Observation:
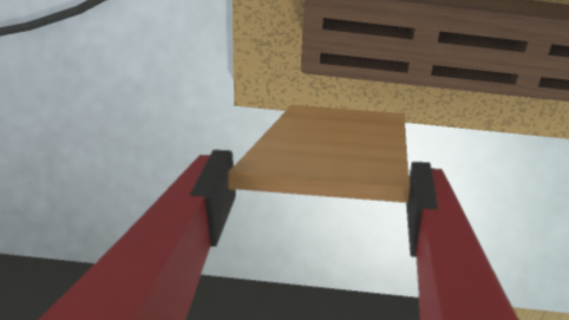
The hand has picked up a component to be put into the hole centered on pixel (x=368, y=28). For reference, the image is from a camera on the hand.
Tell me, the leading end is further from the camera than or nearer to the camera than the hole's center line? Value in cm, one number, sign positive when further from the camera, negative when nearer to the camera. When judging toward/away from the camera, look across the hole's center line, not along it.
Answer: 1.12

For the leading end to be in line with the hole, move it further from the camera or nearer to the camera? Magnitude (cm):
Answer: 1.12 cm nearer

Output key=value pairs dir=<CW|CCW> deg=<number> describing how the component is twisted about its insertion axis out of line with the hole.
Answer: dir=CCW deg=3

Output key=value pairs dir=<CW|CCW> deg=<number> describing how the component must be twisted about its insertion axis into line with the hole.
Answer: dir=CW deg=3

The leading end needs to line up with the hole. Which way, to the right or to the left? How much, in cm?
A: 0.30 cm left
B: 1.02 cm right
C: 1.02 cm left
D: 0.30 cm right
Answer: B

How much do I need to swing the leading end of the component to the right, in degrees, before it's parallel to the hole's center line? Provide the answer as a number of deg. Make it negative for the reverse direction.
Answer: -4

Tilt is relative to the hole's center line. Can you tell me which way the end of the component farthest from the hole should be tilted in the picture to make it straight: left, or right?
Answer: Right

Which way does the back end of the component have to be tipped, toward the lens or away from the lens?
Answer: Away from the lens

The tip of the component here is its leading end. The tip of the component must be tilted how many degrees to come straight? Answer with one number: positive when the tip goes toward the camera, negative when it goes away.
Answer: +15°

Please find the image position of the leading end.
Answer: (347, 114)

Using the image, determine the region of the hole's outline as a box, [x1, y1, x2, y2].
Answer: [322, 17, 415, 39]

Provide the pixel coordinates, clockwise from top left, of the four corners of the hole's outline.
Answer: (323, 17), (415, 28), (413, 39), (322, 29)

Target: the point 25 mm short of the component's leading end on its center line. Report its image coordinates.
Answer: (341, 128)

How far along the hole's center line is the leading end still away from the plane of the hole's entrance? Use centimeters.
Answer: 7.87 cm

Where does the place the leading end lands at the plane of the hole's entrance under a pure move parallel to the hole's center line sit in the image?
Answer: (350, 47)
